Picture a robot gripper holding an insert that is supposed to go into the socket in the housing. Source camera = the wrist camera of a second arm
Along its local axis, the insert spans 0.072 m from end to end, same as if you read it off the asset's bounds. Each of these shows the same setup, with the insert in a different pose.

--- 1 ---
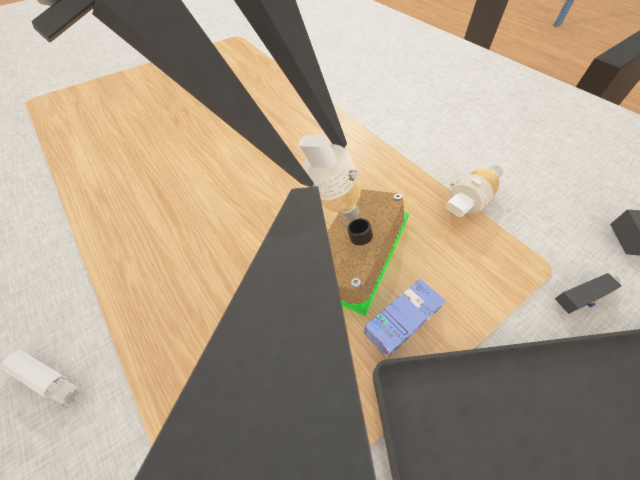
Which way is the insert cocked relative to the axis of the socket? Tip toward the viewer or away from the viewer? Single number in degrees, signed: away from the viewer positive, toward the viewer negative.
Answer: 7
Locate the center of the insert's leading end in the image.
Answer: (351, 213)
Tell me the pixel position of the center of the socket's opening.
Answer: (358, 226)

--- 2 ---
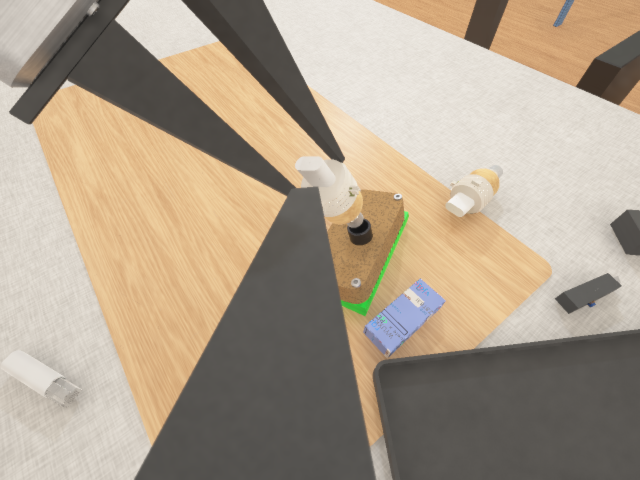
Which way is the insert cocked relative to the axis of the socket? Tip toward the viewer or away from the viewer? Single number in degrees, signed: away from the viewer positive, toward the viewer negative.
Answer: 14
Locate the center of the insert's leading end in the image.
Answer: (355, 219)
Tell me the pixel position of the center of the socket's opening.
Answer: (358, 226)

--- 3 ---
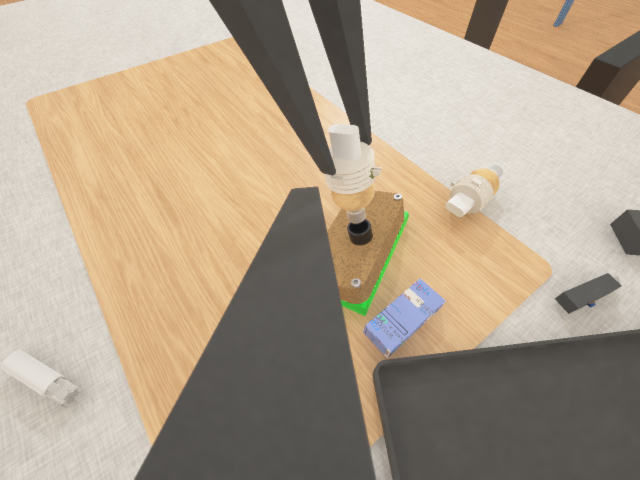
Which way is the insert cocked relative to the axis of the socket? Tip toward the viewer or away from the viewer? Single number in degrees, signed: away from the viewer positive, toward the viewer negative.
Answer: 2
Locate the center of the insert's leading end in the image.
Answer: (356, 217)
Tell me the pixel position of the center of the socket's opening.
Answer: (358, 226)
